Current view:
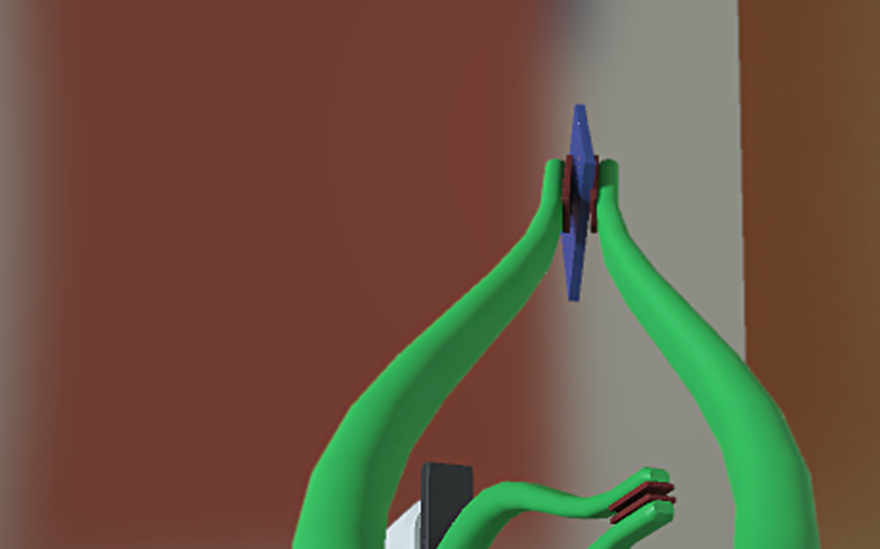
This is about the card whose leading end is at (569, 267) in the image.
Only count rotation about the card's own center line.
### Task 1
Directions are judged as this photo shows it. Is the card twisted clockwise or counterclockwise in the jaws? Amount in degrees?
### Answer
6 deg counterclockwise

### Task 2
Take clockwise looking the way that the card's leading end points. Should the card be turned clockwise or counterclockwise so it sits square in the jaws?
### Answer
clockwise
